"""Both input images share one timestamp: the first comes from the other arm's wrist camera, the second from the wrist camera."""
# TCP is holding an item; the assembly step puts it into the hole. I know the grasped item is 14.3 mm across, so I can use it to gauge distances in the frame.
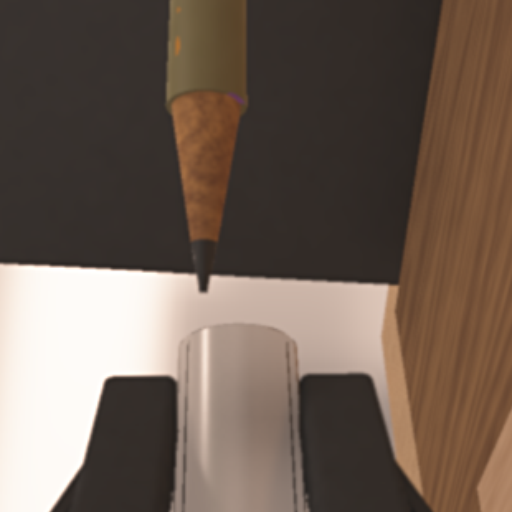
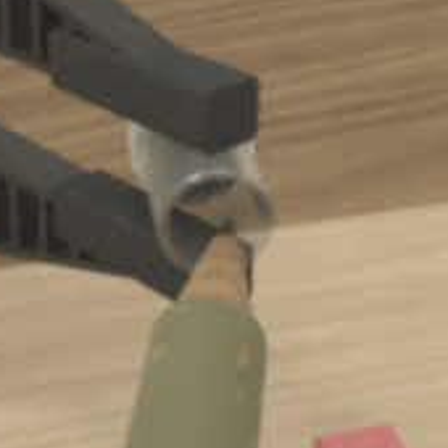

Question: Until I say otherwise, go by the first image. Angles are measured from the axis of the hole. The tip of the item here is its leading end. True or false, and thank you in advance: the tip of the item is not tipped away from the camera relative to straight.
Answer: False

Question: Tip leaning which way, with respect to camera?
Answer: Away from the camera.

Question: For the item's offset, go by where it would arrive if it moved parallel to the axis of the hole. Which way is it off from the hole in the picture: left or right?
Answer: Left

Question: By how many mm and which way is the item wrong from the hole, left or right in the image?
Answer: 5 mm left

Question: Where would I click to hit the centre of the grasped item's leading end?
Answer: (203, 292)

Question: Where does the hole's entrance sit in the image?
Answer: (237, 347)

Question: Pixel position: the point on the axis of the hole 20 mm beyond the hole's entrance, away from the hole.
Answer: (236, 233)

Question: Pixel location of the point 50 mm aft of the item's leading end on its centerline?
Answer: (207, 26)

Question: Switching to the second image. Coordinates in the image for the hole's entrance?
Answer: (217, 225)

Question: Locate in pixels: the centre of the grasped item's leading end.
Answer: (229, 221)

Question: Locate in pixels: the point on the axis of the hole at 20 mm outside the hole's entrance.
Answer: (238, 291)

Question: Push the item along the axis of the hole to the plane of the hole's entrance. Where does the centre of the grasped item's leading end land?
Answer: (219, 193)

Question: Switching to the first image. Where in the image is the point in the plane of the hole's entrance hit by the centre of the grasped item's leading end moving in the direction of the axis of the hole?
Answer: (202, 348)

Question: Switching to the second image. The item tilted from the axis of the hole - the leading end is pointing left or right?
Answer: right

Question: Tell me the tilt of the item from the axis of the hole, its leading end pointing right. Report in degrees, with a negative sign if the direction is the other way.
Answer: 12.8
